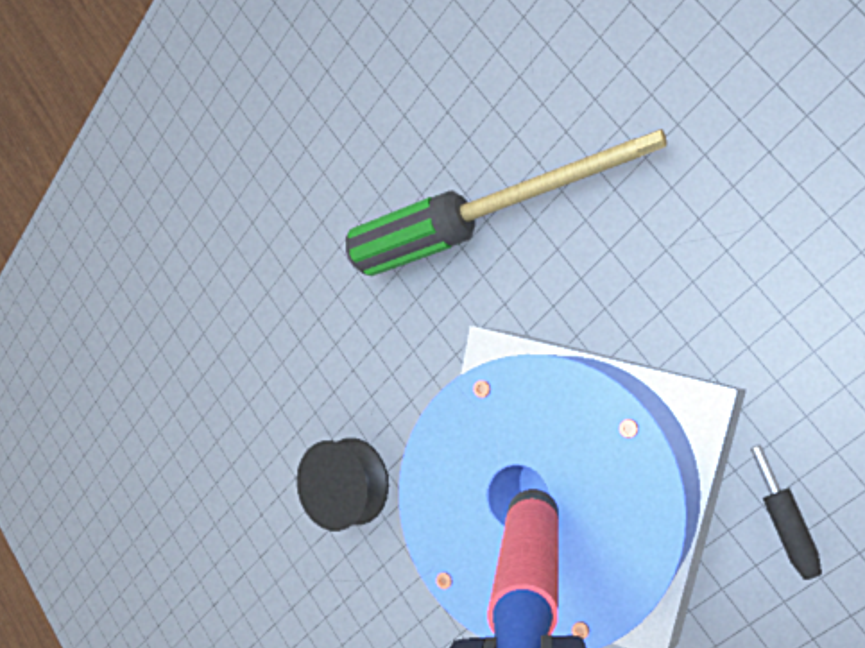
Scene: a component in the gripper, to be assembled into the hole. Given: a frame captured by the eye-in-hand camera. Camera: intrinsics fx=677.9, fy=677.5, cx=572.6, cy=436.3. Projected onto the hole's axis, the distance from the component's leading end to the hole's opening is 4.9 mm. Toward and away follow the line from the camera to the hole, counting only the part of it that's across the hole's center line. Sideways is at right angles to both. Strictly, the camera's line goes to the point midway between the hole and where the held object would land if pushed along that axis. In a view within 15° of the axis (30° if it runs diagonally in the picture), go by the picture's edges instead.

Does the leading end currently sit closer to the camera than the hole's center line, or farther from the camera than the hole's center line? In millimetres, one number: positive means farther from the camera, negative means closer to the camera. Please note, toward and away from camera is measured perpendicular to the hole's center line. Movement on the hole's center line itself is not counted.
-5.2

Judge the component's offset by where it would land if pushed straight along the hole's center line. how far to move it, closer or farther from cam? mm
farther, 5.2 mm

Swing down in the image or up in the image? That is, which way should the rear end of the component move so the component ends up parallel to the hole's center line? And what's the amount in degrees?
up, 18 degrees

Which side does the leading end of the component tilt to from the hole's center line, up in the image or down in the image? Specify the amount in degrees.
up, 18 degrees

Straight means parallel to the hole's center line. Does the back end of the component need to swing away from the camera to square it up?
Yes

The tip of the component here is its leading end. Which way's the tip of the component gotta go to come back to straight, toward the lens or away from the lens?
Toward

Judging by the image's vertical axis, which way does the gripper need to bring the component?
Up

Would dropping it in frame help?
No
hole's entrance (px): (517, 498)
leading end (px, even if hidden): (533, 511)
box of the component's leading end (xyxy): [511, 490, 555, 532]
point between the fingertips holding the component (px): (519, 643)
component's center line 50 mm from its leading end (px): (525, 589)
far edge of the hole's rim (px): (491, 512)
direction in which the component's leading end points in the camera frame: [-0.02, -0.27, 0.96]
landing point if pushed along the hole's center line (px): (539, 508)
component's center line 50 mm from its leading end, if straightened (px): (457, 553)
